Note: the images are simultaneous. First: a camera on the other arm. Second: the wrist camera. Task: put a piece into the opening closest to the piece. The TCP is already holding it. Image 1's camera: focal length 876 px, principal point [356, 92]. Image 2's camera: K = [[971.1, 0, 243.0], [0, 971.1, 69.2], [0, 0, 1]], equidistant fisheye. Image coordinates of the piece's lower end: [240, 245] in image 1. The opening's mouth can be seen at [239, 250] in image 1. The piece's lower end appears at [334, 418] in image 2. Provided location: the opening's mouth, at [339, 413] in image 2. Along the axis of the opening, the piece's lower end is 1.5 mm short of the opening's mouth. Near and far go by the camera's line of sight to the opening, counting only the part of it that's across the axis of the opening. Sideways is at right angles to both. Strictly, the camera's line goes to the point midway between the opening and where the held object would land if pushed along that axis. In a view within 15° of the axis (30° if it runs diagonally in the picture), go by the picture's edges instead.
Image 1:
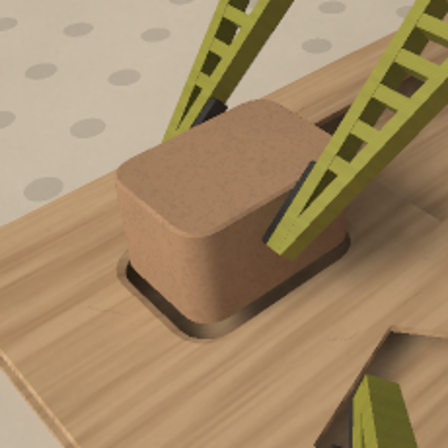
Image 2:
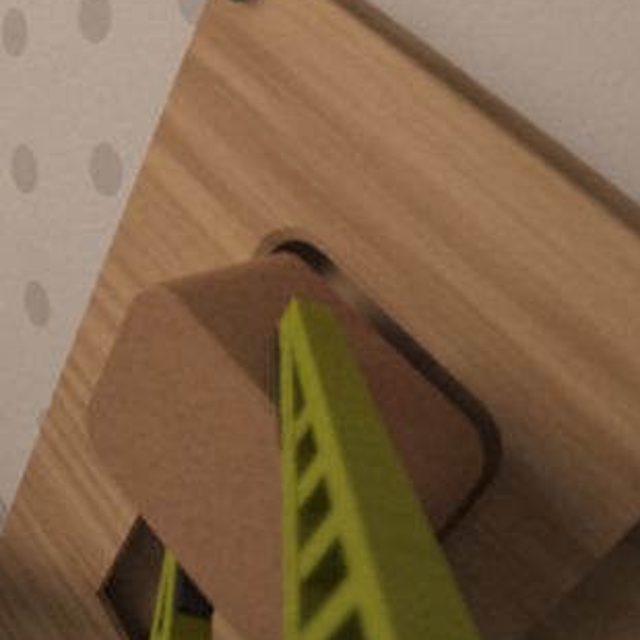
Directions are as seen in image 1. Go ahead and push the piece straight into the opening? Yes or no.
Yes. It's lined up and straight, so push it straight in.
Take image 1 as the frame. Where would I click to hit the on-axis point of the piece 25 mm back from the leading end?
[231, 163]
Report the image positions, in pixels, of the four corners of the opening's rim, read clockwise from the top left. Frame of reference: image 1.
[111, 263], [269, 174], [364, 239], [202, 348]
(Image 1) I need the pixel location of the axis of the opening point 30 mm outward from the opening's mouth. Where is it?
[228, 151]
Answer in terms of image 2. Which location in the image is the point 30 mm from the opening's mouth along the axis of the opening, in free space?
[188, 478]
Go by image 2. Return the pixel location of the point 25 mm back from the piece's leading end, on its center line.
[210, 472]
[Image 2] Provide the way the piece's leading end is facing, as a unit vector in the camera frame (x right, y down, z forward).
[0.70, -0.03, 0.71]
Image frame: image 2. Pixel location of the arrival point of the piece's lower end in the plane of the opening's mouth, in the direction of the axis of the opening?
[340, 415]
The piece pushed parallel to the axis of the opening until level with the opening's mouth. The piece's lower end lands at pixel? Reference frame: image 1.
[241, 250]
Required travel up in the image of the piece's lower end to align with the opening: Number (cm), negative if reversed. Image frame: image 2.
0.0
